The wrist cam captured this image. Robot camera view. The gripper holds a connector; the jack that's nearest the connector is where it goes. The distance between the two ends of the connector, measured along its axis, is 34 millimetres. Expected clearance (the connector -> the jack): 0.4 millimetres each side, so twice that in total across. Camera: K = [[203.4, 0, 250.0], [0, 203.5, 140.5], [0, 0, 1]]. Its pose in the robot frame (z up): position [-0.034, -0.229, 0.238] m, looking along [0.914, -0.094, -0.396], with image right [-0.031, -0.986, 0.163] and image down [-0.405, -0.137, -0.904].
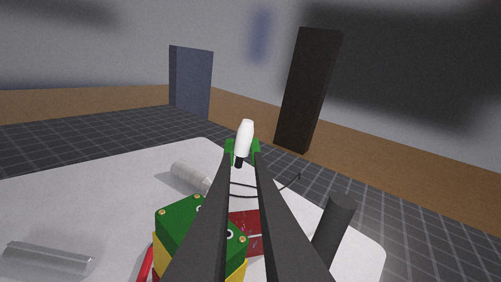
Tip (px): (237, 167)
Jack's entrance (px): (227, 233)
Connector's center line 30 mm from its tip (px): (246, 127)
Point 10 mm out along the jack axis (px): (228, 224)
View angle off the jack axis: 42°
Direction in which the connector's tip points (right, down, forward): [-0.21, 0.90, 0.39]
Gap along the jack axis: 63 mm
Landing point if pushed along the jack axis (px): (227, 233)
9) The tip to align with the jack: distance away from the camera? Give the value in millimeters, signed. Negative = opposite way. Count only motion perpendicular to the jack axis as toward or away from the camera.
-1
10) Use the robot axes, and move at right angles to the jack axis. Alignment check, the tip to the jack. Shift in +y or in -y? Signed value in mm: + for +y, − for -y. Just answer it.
0
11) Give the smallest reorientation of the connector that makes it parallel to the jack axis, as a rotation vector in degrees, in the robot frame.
[-3, 0, 0]
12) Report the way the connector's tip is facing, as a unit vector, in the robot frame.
[0.00, 0.05, -1.00]
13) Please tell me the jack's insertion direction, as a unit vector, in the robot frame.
[0.00, 0.00, -1.00]
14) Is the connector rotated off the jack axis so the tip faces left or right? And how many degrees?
Left, 3°
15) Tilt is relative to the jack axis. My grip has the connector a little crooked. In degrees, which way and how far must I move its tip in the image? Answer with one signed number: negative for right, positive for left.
-3°
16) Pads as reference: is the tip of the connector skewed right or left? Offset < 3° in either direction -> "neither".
Left
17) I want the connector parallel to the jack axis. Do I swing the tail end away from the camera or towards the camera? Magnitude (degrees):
0°
